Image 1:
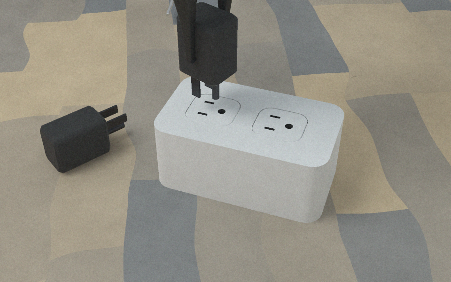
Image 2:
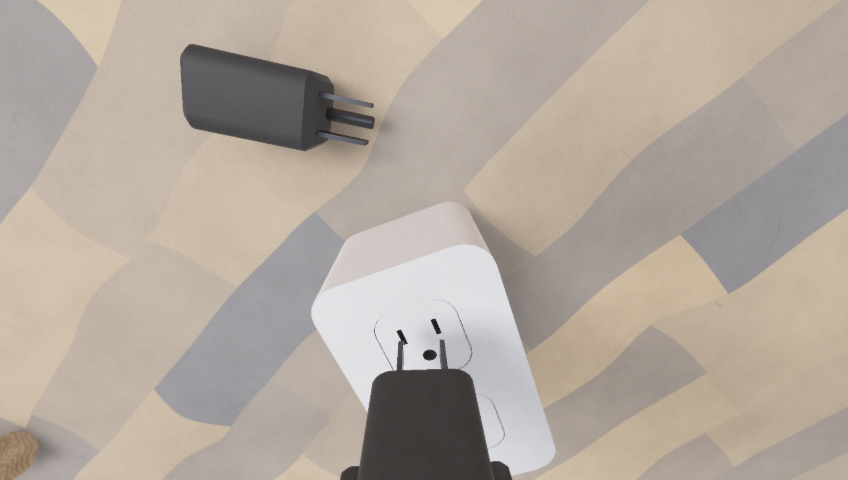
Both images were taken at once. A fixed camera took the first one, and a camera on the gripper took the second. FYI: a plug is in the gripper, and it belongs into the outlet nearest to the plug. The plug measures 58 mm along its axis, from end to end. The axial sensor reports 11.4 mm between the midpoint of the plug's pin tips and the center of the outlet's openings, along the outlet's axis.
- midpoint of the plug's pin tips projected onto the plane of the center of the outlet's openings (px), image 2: [421, 336]

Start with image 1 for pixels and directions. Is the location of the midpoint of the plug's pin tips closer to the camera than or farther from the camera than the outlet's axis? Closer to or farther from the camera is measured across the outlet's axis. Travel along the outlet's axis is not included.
farther

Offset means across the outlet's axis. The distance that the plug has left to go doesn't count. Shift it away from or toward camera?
Toward
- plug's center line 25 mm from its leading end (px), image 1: [207, 62]
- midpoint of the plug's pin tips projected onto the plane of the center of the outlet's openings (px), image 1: [209, 108]
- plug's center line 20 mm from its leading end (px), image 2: [423, 416]

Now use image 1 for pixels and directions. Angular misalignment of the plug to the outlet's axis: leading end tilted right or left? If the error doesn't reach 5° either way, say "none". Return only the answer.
none
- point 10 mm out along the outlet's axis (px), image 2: [424, 363]
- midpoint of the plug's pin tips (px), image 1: [208, 94]

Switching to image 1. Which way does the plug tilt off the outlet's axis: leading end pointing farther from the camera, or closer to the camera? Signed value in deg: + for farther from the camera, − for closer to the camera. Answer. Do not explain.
0.0
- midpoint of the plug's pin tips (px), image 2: [421, 360]
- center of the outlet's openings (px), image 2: [424, 342]
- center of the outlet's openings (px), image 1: [213, 109]

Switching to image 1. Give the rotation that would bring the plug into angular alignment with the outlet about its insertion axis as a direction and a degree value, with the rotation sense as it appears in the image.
anticlockwise 19.1 deg
